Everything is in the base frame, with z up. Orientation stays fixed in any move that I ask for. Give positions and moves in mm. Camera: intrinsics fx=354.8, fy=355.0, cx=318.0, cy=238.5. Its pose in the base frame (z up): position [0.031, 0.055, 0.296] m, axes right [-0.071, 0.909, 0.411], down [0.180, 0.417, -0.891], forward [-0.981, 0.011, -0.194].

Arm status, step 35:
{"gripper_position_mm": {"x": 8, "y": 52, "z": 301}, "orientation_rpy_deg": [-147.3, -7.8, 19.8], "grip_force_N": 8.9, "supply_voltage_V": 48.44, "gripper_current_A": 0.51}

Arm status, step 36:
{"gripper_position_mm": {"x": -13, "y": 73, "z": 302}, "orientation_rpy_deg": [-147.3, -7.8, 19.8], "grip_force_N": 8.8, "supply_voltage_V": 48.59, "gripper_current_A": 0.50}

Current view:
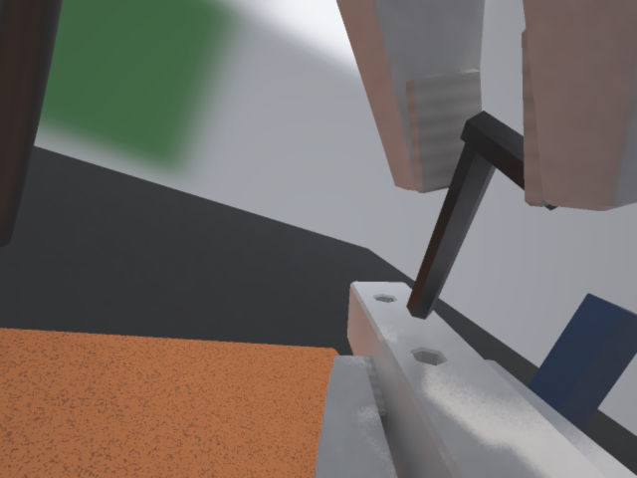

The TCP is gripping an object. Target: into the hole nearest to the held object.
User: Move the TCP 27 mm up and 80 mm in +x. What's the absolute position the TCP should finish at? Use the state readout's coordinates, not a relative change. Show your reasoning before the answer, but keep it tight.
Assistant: Now at {"x": -13, "y": 73, "z": 302}
Move by {"x": 80, "y": 0, "z": 27}
x: -13 + 80 = 67
y: 73 + 0 = 73
z: 302 + 27 = 329
Answer: {"x": 67, "y": 73, "z": 329}

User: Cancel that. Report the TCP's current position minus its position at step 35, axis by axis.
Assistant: {"x": -21, "y": 21, "z": 1}

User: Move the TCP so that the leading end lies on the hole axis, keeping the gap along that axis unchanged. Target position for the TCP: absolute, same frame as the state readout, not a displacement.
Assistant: {"x": -6, "y": 74, "z": 302}
